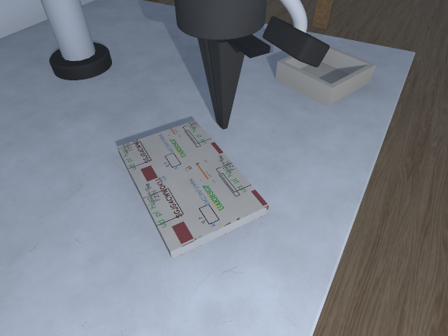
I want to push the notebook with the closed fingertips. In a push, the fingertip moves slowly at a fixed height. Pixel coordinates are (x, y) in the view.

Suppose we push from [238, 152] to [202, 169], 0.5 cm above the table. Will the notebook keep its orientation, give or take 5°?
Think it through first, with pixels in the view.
In the view, it goes mostly left.
The center of mass is at [186, 177].
The push's line passes through the center of mass.
Pushing left, through the center of mass, slides it with almost no turn.
Answer: Yes.
